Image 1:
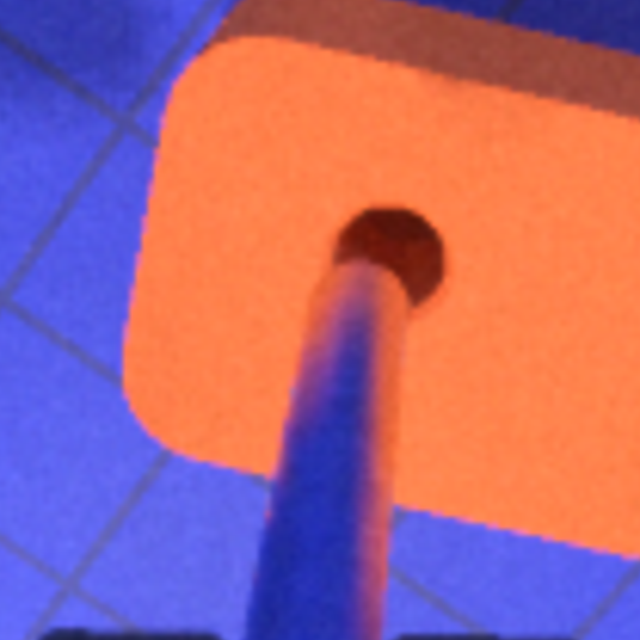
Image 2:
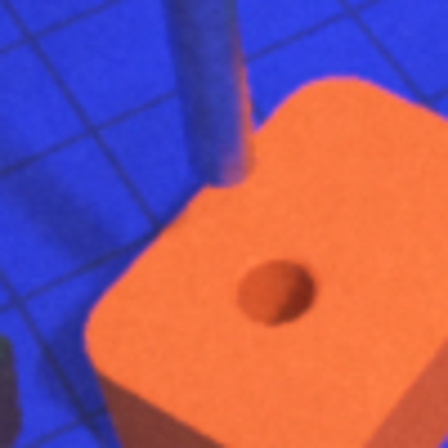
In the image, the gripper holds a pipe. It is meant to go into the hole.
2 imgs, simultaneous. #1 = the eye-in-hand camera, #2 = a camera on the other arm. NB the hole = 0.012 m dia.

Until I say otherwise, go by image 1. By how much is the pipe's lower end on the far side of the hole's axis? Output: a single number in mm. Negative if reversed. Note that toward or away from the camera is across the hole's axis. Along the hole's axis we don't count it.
-5

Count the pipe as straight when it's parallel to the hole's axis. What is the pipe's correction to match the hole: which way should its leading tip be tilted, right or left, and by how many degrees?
Right, 3 degrees

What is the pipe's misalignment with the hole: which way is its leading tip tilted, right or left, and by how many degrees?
Left, 3 degrees
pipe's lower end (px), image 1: (358, 309)
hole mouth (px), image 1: (389, 262)
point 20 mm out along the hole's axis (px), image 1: (367, 330)
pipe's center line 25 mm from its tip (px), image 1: (343, 413)
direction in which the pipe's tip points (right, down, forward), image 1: [-0.06, -0.43, 0.90]
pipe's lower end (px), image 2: (223, 163)
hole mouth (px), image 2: (275, 288)
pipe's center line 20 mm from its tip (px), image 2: (207, 59)
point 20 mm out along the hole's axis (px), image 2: (261, 207)
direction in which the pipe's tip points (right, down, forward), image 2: [-0.02, 0.63, 0.78]
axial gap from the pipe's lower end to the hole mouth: 28 mm
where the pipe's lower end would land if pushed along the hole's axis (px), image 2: (246, 278)
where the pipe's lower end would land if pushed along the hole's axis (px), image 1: (389, 217)

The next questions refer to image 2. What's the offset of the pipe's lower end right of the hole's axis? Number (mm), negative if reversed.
-4

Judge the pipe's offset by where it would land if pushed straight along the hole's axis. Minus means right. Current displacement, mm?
4 mm
